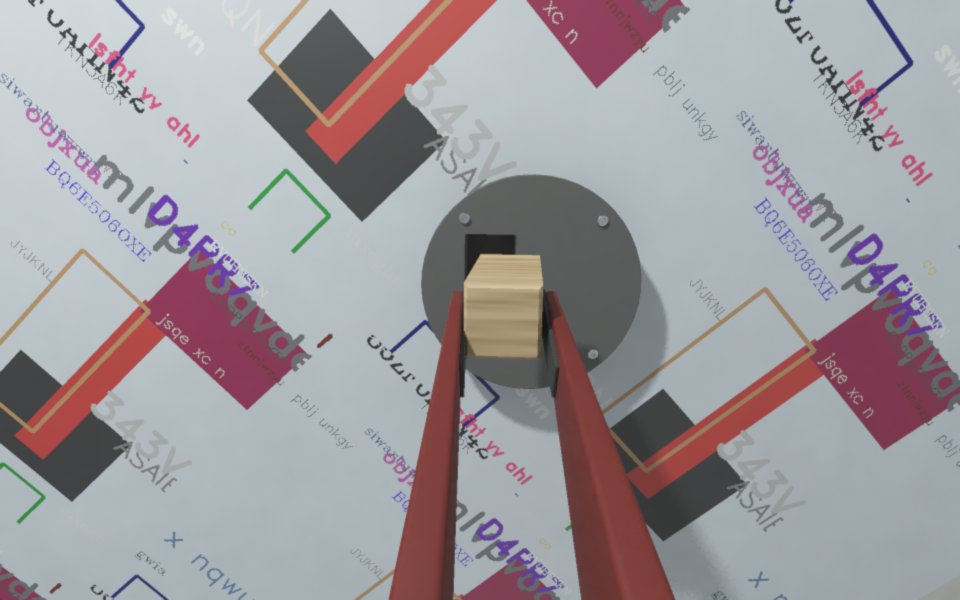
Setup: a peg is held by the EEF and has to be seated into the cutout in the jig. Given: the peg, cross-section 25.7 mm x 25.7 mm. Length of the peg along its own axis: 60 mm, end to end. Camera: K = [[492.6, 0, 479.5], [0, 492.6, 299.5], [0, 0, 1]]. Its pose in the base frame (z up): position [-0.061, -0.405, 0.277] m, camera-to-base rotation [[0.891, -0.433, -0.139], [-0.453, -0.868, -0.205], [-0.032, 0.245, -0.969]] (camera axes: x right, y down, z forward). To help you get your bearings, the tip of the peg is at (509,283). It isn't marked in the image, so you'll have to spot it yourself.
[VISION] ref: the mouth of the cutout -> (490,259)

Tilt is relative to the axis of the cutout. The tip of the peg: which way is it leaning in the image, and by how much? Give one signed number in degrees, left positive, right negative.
-4°

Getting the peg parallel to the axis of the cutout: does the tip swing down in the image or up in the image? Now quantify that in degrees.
0°

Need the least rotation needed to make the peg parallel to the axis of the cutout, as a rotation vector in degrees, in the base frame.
[1, 4, 0]

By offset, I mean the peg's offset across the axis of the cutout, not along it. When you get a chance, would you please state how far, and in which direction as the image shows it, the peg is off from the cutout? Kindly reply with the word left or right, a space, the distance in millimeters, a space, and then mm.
right 9 mm

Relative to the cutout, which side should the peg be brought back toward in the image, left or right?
Left

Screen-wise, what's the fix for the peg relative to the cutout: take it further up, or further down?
Take it further up on the screen.

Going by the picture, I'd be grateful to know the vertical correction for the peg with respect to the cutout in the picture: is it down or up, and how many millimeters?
Up, 4 mm

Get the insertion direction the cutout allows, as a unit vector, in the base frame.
[0.00, 0.00, -1.00]
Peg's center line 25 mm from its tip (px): (507,296)
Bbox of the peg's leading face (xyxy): [483, 256, 536, 308]
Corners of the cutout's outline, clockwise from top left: (464,233), (516,234), (514,285), (464,284)

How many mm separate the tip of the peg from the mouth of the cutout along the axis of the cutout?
Unclear when looking along the axis: probably 25 to 52 mm. A look from the side would help.
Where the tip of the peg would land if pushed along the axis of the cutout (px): (508,268)
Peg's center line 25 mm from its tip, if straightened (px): (511,296)
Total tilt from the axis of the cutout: 4°
